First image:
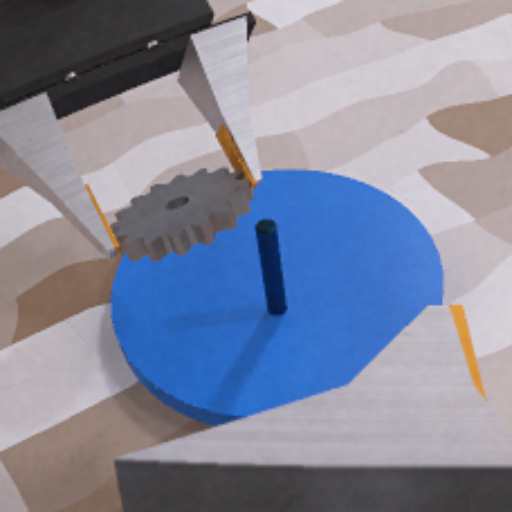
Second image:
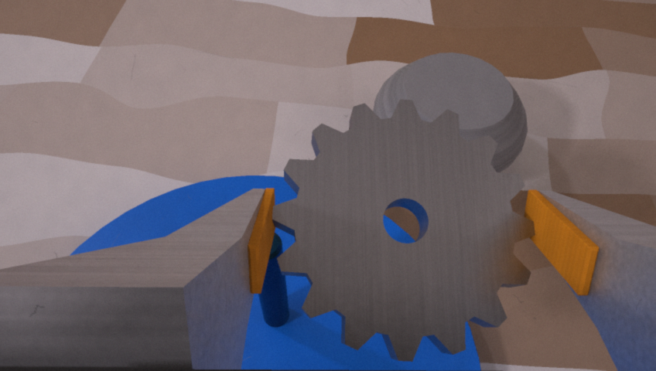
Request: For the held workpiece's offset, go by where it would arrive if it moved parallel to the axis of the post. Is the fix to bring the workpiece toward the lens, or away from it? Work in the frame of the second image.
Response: Away from the lens, 3.3 mm.

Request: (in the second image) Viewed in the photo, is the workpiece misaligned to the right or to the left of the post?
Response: Right

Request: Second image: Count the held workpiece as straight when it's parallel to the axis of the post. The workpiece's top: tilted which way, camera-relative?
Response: Toward the camera.

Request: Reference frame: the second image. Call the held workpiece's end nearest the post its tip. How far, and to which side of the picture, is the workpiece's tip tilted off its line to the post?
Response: 3° to the left

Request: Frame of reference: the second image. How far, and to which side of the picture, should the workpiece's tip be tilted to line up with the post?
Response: 3° to the right
